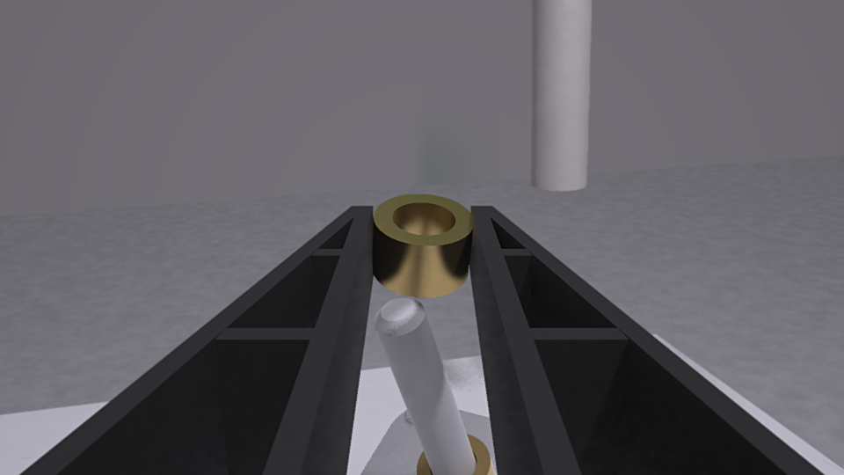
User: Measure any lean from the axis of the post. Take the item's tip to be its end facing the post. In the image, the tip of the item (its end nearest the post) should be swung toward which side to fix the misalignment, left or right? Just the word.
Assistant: right
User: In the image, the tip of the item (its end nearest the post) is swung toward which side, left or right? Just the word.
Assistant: left
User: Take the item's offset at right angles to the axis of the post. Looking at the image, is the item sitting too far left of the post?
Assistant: No
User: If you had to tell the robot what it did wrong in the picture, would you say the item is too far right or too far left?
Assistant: I'd say it's too far right.
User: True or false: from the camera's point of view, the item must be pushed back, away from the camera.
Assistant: True
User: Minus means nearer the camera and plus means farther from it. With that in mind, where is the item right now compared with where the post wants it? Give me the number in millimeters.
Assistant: -3.1 mm
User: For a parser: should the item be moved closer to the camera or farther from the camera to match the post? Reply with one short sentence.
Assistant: It should be moved farther from the camera.
